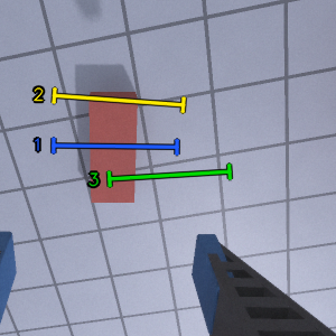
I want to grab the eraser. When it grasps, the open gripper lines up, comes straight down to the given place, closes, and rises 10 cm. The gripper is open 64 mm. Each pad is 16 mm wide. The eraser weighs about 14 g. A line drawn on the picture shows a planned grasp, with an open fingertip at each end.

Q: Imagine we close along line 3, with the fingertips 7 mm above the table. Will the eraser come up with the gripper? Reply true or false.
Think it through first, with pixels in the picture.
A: Open fingertips: [109, 179] and [229, 171]
Way in: a finger hits the eraser at [109, 197].
Answer: false
